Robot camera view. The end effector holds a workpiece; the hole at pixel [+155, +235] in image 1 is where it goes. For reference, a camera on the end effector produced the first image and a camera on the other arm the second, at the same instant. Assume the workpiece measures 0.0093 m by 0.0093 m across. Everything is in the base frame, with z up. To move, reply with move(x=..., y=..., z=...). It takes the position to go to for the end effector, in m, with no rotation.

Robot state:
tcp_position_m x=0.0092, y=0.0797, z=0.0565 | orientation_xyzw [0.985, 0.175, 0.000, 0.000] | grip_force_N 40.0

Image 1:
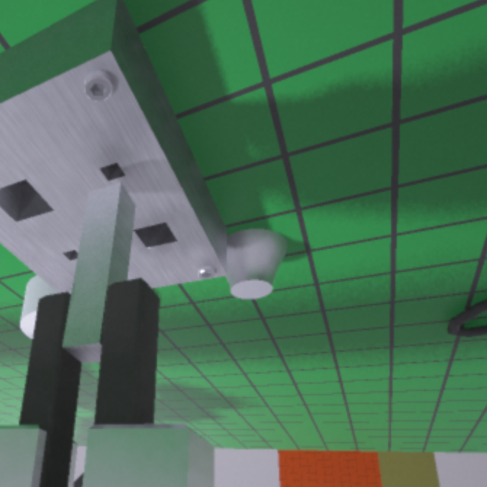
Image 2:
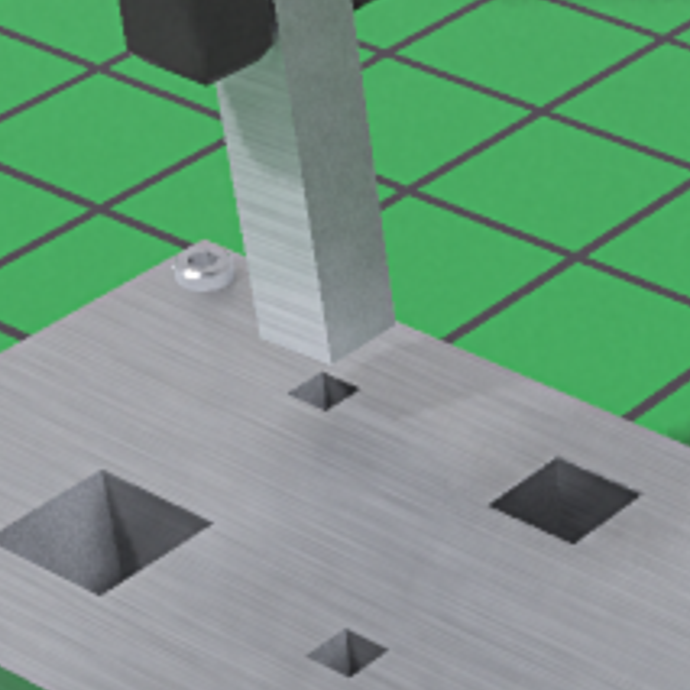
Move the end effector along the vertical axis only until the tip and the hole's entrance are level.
move(x=0.0092, y=0.0797, z=0.0492)
